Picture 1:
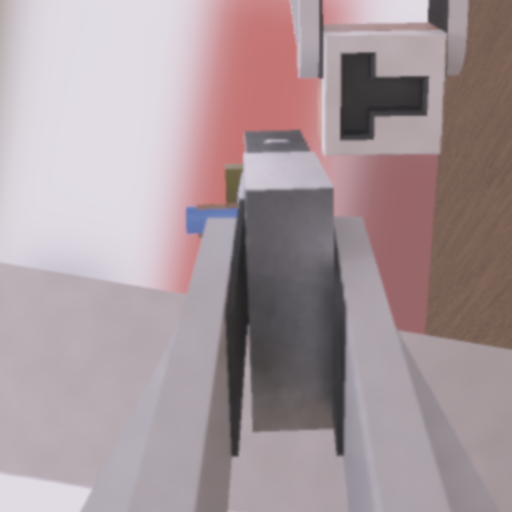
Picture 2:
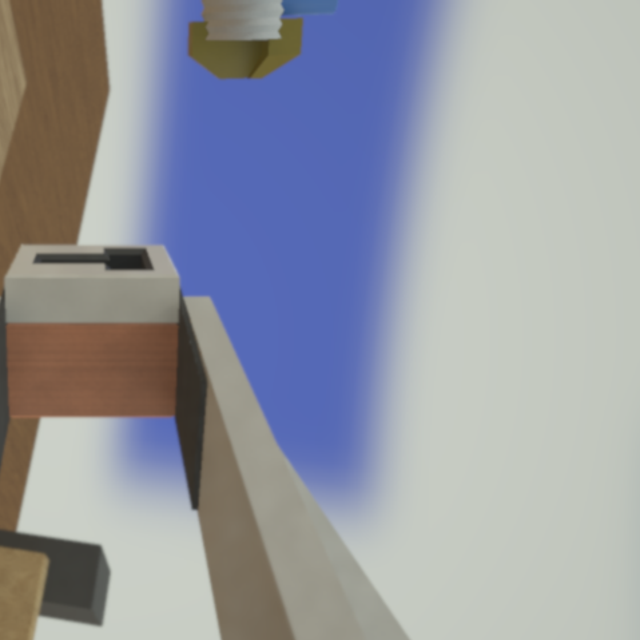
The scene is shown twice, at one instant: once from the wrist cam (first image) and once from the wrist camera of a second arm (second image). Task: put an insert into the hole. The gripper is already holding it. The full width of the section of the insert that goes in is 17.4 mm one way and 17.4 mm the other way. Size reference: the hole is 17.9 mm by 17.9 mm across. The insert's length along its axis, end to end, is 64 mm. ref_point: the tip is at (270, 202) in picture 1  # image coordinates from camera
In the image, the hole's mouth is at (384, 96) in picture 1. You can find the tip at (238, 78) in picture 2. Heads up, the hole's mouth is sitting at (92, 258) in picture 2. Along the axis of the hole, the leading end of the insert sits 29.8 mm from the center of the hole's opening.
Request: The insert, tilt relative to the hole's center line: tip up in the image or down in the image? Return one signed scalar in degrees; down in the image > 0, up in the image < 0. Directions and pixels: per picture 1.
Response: 5
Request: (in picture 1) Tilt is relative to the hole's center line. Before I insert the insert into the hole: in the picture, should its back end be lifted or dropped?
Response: Dropped
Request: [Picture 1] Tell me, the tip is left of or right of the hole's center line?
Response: left
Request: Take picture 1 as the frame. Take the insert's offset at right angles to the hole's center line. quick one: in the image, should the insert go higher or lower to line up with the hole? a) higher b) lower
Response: a
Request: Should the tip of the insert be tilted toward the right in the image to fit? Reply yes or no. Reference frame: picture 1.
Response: yes
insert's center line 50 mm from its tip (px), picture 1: (285, 280)
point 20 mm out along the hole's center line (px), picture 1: (397, 115)
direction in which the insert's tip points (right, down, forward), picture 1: [-0.04, -0.26, 0.96]
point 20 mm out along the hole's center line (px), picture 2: (92, 138)
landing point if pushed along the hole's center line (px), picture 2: (229, 243)
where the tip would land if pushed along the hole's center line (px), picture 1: (269, 162)
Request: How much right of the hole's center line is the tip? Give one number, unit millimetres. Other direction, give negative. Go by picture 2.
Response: 24.6
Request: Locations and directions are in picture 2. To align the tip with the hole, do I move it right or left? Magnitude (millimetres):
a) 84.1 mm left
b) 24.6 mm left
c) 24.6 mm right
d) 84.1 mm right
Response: b
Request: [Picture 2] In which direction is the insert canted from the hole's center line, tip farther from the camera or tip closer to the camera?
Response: farther
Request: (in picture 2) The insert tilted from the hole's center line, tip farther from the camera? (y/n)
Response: yes
